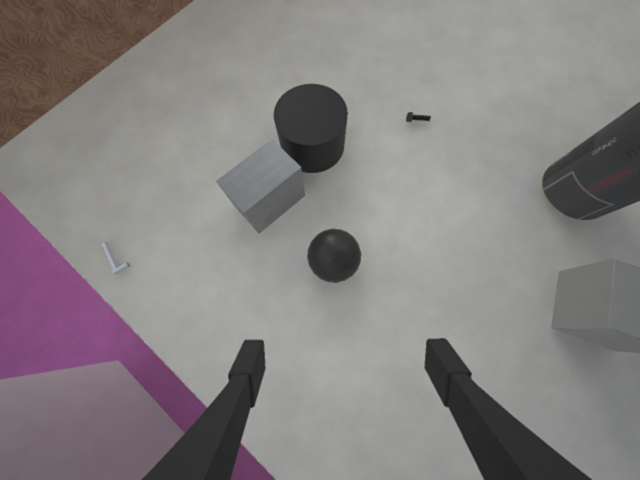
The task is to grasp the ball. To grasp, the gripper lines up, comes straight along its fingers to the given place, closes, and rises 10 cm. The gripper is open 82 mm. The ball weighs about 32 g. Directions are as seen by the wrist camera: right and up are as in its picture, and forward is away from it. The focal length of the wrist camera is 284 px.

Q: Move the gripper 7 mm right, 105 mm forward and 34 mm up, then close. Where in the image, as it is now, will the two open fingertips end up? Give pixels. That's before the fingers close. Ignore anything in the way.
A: [296, 268] and [389, 267]

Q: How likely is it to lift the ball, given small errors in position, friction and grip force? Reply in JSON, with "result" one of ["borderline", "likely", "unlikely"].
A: {"result": "likely"}

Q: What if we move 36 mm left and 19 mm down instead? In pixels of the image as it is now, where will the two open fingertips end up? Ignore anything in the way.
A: [195, 392] and [354, 391]

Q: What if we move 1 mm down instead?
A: [265, 356] and [424, 356]

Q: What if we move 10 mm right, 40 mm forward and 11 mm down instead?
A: [291, 347] and [417, 346]

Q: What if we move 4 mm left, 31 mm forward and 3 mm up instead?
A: [268, 328] and [399, 328]
